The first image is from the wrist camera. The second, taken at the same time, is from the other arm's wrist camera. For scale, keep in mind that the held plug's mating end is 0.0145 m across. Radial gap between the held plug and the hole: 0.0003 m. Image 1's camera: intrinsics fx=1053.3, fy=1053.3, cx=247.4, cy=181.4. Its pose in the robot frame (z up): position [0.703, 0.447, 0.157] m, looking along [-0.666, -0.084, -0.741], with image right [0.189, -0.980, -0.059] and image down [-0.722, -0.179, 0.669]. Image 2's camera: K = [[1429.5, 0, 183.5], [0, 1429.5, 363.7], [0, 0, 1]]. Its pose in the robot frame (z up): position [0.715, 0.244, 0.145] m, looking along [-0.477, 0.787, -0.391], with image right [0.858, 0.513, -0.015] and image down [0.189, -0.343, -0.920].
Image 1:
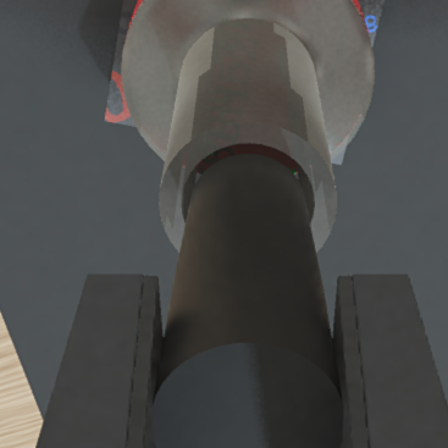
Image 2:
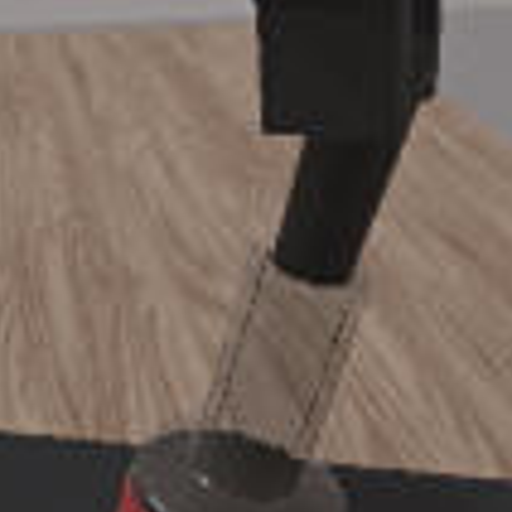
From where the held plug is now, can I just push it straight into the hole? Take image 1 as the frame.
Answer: Yes. It's lined up and straight, so slide it straight in.
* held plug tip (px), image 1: (247, 206)
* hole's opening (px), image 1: (248, 204)
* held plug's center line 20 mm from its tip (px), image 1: (247, 300)
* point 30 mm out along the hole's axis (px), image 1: (248, 358)
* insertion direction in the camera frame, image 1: [0.00, -0.42, 0.91]
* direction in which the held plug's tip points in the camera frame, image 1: [0.00, -0.42, 0.91]
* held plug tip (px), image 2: (311, 266)
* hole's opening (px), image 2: (312, 267)
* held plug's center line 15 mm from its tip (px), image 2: (339, 181)
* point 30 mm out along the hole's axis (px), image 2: (370, 92)
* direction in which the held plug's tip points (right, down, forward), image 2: [-0.24, 0.82, 0.52]
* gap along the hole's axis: 0 mm
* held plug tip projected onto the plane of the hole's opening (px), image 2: (311, 266)
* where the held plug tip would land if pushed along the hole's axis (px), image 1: (247, 205)
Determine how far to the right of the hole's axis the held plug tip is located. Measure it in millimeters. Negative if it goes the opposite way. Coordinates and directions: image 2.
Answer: 0
